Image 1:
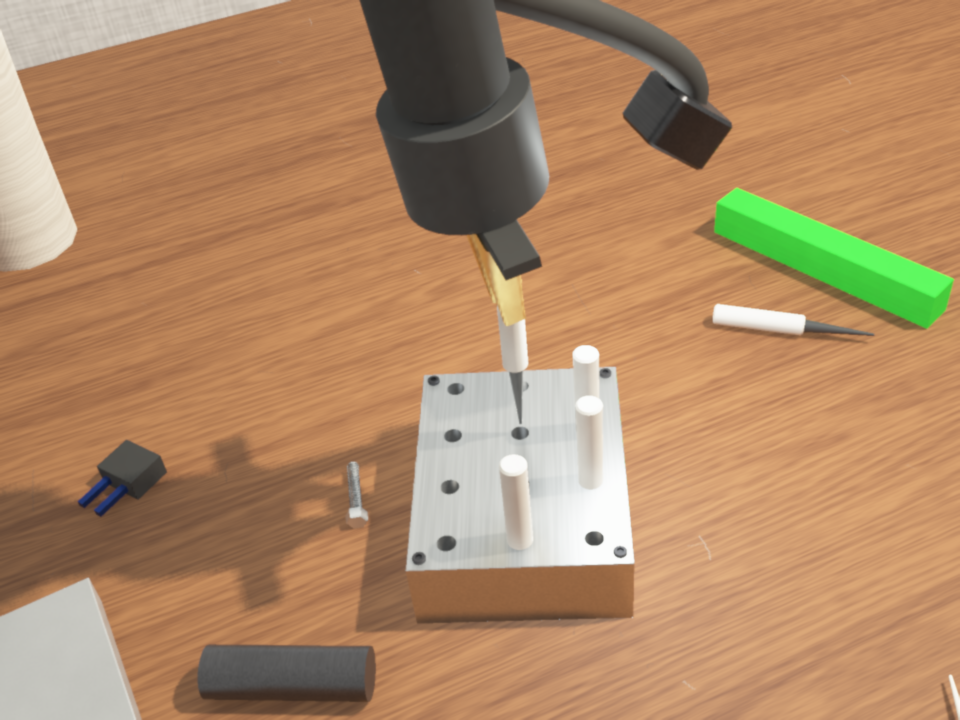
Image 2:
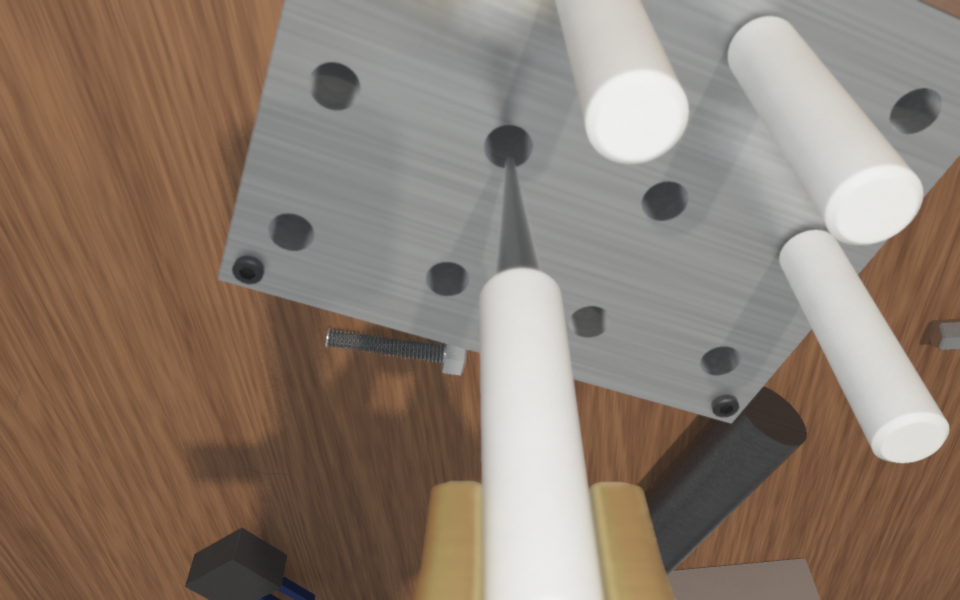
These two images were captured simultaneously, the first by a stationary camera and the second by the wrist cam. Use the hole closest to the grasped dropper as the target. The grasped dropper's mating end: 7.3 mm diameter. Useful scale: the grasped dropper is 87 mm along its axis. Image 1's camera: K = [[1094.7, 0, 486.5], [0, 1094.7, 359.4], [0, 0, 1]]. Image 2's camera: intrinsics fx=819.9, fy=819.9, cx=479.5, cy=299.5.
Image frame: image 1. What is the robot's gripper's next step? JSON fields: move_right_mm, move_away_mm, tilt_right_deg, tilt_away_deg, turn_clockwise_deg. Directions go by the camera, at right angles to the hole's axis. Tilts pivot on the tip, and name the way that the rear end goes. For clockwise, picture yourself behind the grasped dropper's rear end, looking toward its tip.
{"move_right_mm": -0.7, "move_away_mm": -0.2, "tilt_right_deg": 0, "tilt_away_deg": 0, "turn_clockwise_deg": 0}
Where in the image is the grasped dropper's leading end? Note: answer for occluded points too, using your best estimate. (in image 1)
[520, 423]
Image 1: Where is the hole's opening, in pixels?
[519, 433]
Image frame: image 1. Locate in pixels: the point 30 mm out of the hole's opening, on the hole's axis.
[516, 387]
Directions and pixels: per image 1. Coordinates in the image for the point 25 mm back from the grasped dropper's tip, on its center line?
[517, 385]
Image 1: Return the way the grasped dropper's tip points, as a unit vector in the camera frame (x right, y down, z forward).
[0.08, 0.73, 0.67]
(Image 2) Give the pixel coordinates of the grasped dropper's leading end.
[509, 160]
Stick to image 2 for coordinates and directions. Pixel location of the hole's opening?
[508, 147]
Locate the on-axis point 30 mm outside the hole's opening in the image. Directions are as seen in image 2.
[516, 243]
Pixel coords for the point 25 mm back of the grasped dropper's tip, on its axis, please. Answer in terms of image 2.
[516, 244]
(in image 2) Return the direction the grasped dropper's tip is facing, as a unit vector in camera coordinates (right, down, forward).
[-0.01, -0.63, 0.78]
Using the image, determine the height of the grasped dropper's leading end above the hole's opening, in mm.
6
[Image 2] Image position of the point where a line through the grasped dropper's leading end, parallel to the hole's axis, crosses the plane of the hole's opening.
[508, 143]
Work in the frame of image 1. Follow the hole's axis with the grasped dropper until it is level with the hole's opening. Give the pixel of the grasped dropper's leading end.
[521, 432]
